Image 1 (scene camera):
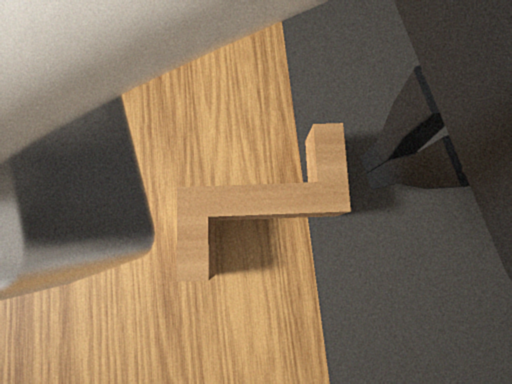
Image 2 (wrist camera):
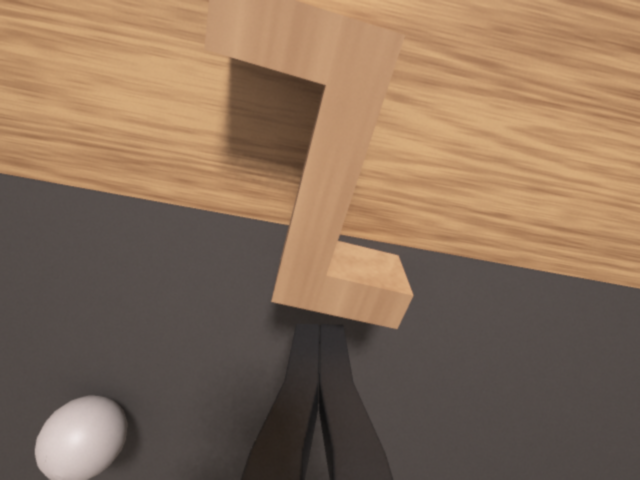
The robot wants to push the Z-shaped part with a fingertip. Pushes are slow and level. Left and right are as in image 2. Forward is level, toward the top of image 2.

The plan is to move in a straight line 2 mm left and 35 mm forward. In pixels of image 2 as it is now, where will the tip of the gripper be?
(315, 270)

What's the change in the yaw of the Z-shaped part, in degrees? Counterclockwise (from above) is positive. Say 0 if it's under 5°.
0

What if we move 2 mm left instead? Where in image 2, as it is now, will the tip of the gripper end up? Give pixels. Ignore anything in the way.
(315, 339)

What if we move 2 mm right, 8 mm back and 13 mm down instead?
(323, 332)

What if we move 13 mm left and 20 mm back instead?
(290, 372)
